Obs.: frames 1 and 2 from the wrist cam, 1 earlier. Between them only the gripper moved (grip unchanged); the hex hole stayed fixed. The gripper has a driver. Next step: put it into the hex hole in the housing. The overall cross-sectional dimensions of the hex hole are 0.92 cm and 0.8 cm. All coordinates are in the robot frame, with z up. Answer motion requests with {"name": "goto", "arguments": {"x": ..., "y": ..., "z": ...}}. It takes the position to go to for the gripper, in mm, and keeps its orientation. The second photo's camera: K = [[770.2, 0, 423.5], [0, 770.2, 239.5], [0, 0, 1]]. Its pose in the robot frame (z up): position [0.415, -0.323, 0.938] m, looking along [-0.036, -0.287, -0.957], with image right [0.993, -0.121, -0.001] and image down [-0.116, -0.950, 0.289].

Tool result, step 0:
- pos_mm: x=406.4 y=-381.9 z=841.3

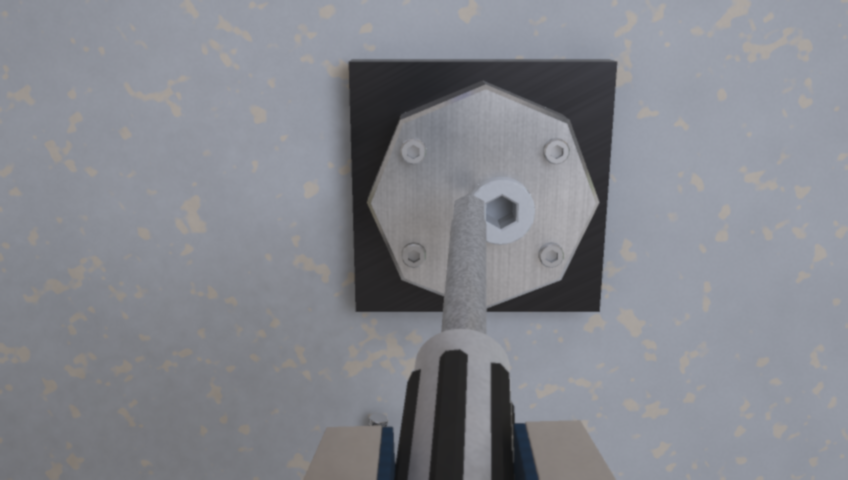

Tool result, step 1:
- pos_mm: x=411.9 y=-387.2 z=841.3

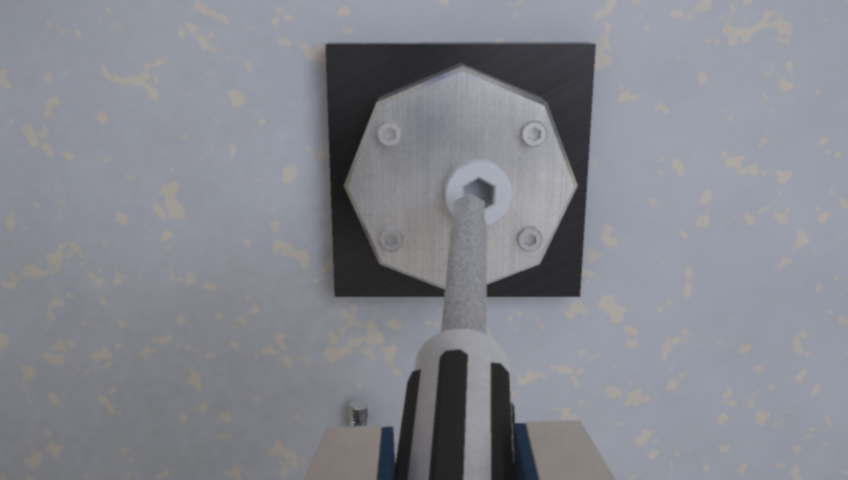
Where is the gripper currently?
x=411.9 y=-387.2 z=841.3
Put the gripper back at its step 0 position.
{"name": "goto", "arguments": {"x": 406.4, "y": -381.9, "z": 841.3}}
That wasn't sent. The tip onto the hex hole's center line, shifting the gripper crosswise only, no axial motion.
{"name": "goto", "arguments": {"x": 415.0, "y": -387.6, "z": 841.3}}
